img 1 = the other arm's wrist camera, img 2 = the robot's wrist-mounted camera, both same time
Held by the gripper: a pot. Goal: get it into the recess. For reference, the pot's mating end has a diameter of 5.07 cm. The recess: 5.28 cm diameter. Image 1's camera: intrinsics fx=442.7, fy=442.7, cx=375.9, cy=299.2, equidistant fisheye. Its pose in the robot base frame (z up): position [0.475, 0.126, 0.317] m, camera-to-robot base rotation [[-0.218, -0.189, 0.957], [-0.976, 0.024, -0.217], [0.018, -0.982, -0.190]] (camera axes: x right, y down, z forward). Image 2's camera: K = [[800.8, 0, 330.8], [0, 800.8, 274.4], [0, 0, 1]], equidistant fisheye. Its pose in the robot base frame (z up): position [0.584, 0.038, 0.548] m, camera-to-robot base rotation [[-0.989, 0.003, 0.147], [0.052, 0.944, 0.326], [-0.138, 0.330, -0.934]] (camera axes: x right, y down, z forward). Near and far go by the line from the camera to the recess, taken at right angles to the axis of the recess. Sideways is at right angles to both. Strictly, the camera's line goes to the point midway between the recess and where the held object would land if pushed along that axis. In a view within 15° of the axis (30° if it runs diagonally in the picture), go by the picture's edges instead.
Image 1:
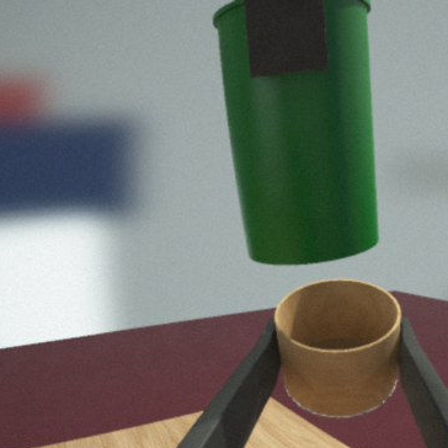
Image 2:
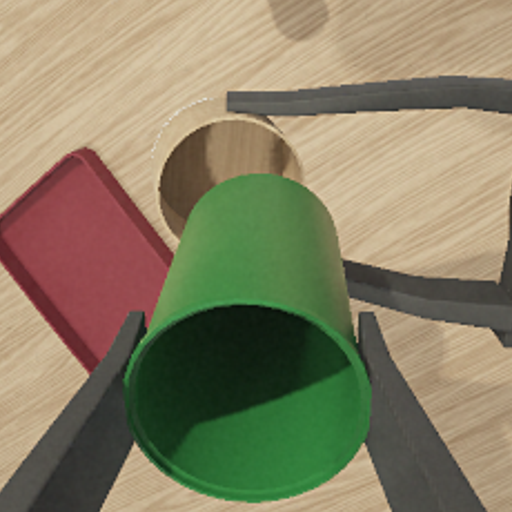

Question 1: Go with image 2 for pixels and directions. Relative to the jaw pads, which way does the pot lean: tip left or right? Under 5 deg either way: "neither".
neither
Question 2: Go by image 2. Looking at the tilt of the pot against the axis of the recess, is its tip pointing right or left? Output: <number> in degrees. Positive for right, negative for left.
12.2
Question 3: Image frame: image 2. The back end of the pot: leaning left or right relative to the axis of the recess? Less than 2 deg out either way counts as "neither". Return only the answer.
left
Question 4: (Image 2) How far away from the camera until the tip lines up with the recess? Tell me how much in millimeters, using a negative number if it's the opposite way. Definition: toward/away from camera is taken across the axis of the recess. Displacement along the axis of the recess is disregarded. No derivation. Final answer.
-10
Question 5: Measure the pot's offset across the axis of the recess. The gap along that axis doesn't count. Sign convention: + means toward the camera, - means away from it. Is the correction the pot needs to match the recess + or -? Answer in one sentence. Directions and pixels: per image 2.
The correction is +.
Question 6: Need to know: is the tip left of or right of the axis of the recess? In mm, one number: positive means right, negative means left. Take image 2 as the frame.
1
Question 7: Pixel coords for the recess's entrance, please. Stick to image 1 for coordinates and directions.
(337, 311)
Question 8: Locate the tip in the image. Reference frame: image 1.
(313, 244)
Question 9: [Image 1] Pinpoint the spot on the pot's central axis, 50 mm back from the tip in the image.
(299, 114)
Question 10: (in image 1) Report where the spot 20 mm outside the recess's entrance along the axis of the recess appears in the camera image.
(336, 271)
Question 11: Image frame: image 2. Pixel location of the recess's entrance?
(231, 191)
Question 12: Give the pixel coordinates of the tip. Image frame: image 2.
(260, 246)
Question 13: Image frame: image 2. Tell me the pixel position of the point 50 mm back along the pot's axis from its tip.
(253, 323)
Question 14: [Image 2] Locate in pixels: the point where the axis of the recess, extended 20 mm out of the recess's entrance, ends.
(239, 208)
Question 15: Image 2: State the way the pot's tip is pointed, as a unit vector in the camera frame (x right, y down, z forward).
[-0.04, -0.44, 0.90]
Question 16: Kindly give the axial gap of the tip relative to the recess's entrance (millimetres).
35 mm
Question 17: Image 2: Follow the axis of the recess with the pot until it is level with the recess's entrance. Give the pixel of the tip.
(244, 213)
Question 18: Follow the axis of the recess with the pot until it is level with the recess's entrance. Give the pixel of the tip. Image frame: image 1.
(318, 318)
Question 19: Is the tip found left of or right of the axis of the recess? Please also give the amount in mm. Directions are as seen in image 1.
left, 9 mm
